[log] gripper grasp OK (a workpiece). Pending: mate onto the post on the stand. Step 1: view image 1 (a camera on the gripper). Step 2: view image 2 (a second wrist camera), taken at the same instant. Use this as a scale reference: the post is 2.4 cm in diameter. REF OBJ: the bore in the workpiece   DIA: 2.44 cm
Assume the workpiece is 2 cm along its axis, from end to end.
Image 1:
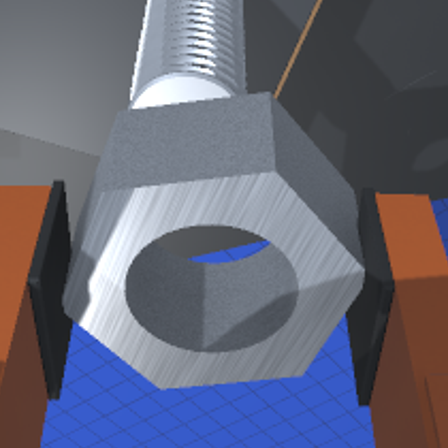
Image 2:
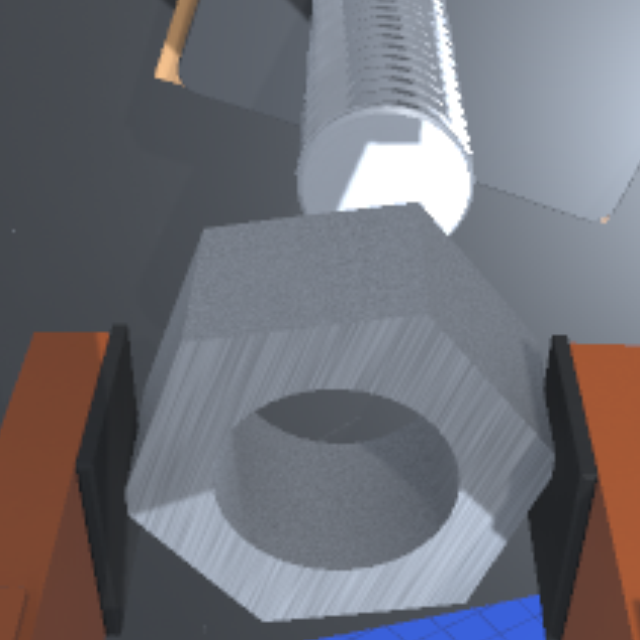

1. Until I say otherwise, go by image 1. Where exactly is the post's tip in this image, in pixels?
(186, 126)
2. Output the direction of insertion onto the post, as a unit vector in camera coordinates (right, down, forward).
[-0.01, -0.64, 0.77]
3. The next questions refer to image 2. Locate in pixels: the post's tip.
(385, 188)
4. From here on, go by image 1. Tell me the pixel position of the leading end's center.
(213, 204)
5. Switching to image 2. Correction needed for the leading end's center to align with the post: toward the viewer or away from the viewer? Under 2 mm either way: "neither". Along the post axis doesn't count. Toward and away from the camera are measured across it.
Toward
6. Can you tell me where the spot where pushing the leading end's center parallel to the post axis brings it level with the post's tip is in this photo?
(342, 219)
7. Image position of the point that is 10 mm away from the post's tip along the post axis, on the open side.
(386, 227)
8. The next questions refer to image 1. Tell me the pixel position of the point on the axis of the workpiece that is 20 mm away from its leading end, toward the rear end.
(211, 291)
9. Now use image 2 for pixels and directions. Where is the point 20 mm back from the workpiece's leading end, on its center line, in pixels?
(336, 483)
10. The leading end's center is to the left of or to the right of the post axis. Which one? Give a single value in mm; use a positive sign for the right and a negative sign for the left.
-6
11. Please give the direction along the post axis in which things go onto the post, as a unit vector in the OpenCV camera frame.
[-0.01, -0.64, 0.77]
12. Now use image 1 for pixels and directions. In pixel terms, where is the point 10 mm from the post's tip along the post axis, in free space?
(183, 155)
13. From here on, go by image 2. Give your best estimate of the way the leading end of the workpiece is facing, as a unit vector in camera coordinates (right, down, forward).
[-0.01, -0.64, 0.77]
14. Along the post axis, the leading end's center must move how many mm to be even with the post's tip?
31 mm
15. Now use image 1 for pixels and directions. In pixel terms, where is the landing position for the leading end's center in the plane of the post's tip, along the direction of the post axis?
(215, 104)
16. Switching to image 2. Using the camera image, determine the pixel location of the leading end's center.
(338, 361)
